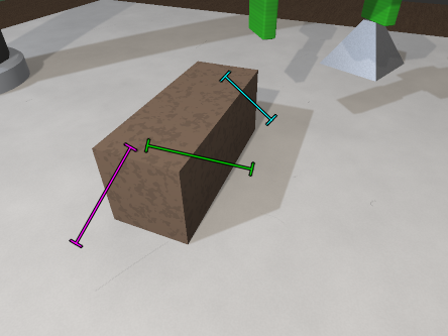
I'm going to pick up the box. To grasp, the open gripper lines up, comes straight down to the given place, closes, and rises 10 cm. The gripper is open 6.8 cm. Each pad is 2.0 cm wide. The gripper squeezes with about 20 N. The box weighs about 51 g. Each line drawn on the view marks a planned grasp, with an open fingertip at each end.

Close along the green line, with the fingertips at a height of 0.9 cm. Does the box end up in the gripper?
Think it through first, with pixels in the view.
Open fingertips: (147, 145) and (251, 169)
Way in: clear.
The fingers overlap it by 3.6 cm from their tips.
Width at the pads: 4.2 cm
Once gripped, the pads press on it head-on.
Weight: about 51 g
Center of mass: (193, 136), 0.1 cm horizontally from the middle of where it's gripped
The pads can hold that.
Answer: Yes.
